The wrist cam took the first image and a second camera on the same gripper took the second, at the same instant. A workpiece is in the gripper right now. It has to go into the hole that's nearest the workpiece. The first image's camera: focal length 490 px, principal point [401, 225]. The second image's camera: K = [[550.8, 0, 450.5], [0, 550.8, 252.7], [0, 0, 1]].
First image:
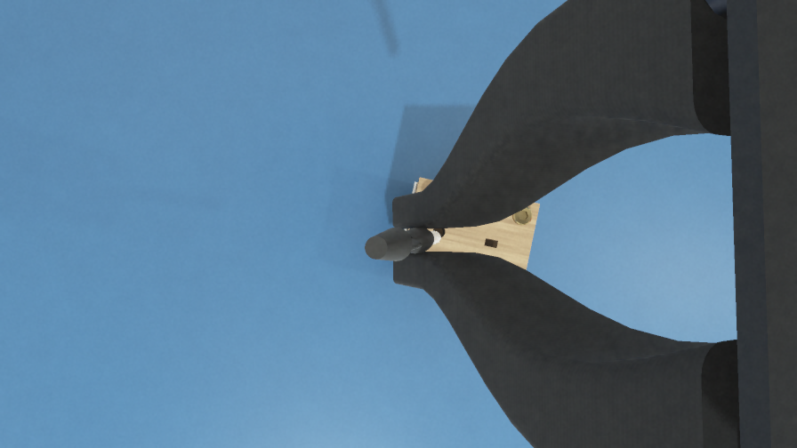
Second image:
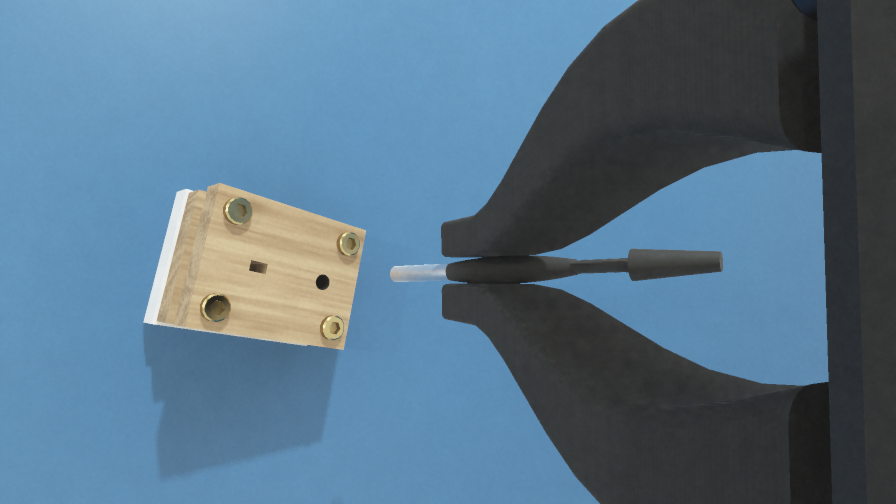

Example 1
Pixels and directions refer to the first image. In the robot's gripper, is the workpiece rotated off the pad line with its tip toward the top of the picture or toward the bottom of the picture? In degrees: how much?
up, 1°
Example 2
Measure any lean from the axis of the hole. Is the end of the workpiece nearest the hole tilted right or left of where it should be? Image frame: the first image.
right
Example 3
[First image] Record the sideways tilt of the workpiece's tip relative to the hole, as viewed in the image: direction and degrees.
Right, 12°
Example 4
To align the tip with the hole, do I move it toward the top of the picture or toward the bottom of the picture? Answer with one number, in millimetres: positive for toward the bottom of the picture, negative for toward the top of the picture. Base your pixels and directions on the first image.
-2.2
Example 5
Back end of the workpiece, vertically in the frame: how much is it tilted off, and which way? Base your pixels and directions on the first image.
2°, down
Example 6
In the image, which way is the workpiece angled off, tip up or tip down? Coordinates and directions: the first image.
Tip up
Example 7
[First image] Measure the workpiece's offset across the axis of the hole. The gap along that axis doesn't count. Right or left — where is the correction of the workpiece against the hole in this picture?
Right
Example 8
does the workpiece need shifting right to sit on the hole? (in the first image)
yes
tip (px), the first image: [434, 237]
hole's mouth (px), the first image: [439, 231]
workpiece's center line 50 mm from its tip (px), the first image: [403, 242]
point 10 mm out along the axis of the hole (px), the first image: [442, 231]
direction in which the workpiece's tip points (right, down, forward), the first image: [0.19, 0.00, 0.98]
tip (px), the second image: [395, 274]
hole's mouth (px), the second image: [322, 282]
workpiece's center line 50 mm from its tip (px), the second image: [594, 266]
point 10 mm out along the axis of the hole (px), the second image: [342, 282]
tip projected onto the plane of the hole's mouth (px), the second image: [336, 274]
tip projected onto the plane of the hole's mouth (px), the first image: [427, 237]
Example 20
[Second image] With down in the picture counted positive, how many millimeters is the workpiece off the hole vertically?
-2.2 mm
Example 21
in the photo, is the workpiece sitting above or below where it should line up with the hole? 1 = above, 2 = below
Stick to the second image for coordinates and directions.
1
